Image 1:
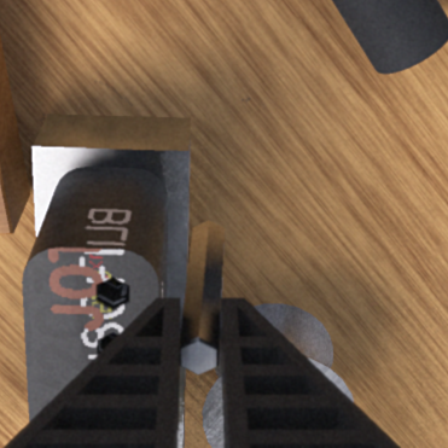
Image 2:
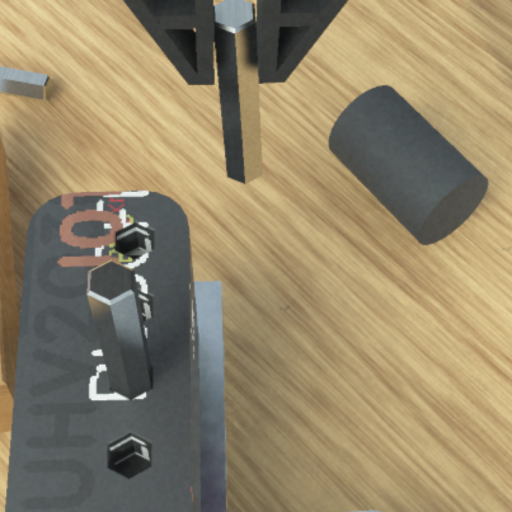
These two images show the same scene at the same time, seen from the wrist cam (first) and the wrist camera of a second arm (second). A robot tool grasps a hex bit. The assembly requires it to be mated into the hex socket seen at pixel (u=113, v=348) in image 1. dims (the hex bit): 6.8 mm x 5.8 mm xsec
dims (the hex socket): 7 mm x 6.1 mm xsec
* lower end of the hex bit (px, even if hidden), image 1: (208, 235)
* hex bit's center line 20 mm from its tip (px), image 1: (203, 297)
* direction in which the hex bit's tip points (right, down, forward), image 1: [0.06, -0.35, 0.94]
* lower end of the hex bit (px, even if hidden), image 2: (244, 169)
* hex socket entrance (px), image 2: (133, 306)
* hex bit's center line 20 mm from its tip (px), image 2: (238, 88)
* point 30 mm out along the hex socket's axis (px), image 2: (111, 188)
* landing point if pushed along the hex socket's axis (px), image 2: (244, 170)
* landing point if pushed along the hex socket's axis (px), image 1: (208, 234)

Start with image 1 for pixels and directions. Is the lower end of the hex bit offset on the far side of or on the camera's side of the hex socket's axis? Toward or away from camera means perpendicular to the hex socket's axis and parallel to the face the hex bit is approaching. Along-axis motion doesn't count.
camera's side

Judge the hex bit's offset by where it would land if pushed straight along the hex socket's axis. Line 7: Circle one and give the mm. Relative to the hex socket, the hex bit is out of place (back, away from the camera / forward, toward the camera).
Forward, toward the camera, 27 mm

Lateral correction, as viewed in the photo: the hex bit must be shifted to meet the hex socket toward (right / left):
Left

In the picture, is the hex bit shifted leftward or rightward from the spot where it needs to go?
It's shifted rightward.

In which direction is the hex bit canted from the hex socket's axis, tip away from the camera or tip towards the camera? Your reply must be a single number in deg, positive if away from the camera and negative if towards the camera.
-1.2

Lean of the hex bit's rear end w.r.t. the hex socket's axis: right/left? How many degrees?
2.0° left

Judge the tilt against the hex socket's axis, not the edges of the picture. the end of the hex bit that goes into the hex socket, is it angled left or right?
right

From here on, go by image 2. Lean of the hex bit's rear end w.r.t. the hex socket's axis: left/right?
left

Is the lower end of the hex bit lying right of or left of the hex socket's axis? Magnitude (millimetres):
19 mm right

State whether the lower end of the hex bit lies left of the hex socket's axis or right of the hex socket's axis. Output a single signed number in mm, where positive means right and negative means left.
+19
